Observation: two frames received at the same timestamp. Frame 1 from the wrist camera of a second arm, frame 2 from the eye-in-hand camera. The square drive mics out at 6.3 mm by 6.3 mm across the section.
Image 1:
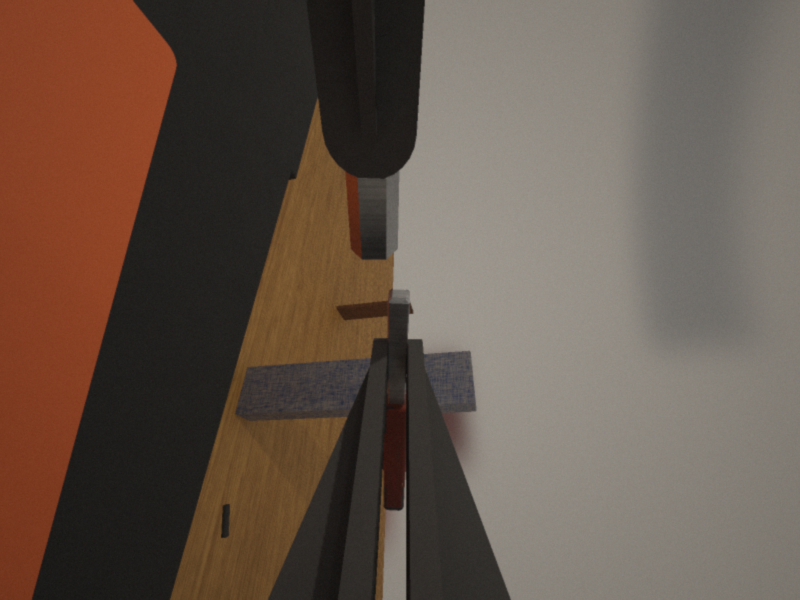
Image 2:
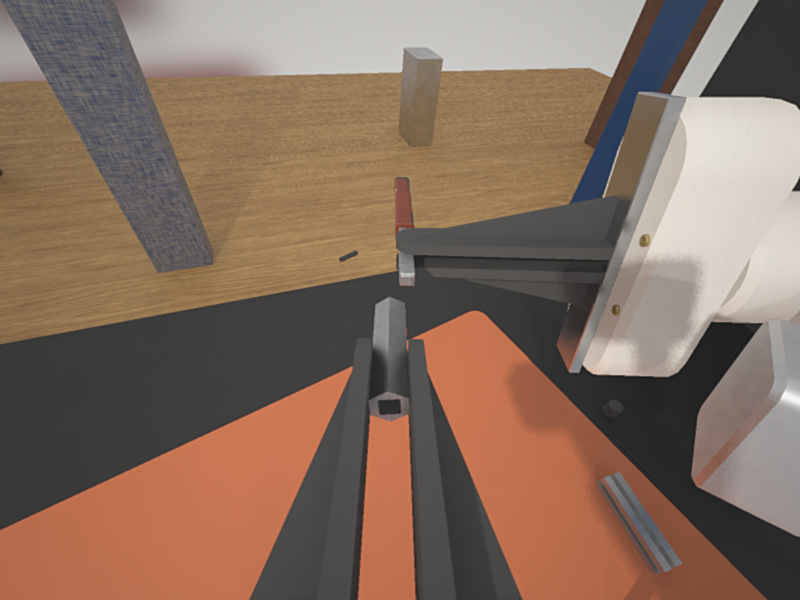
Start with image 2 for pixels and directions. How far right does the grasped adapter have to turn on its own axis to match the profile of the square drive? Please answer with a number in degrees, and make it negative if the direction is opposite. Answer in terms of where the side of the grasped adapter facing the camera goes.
5

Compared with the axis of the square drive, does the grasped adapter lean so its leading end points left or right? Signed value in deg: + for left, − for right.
0

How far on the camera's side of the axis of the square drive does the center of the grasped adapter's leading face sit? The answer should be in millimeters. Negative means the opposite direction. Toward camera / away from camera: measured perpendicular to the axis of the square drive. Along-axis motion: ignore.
-7

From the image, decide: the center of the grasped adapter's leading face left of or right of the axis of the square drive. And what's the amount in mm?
left, 7 mm

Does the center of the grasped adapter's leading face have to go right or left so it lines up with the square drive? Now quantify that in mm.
right, 7 mm
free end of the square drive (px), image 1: (399, 293)
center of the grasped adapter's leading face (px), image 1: (374, 249)
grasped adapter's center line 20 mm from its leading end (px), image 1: (372, 181)
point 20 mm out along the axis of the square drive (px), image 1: (400, 231)
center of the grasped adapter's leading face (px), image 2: (390, 310)
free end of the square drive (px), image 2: (407, 281)
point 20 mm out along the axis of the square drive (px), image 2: (409, 308)
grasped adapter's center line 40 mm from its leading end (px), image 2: (389, 384)
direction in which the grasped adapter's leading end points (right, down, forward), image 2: [-0.01, -0.56, 0.83]
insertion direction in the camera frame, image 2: [-0.01, -0.56, 0.83]
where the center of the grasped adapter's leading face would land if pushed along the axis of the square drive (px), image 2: (391, 296)
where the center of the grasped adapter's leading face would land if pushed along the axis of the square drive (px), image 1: (375, 279)

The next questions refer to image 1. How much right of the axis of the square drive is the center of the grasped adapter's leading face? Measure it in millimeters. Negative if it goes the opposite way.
-7

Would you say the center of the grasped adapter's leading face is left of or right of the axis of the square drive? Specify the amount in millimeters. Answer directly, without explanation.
left, 7 mm
